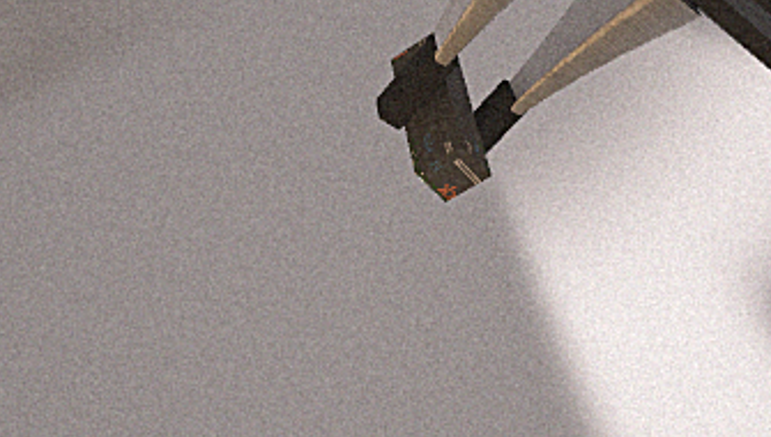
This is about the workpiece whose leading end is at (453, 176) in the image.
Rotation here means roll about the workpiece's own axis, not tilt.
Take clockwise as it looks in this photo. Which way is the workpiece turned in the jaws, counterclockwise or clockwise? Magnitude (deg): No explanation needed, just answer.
clockwise, 17°
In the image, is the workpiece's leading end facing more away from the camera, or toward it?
toward
